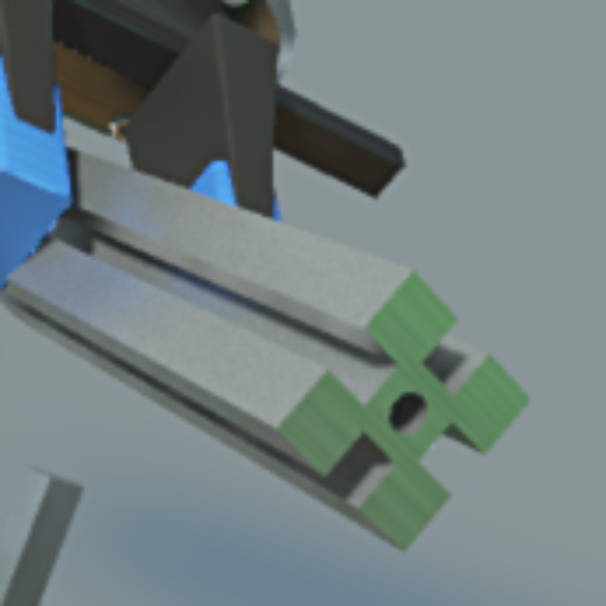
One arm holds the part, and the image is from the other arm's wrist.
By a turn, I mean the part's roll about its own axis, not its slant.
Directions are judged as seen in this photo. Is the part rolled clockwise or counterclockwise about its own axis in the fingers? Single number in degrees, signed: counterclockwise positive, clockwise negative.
-20

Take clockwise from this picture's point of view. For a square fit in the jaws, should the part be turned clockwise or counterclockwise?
counterclockwise

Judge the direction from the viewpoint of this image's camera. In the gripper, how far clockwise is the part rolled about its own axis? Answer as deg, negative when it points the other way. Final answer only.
+20

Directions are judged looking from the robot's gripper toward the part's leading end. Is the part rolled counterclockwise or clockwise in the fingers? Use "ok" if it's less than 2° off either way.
counterclockwise
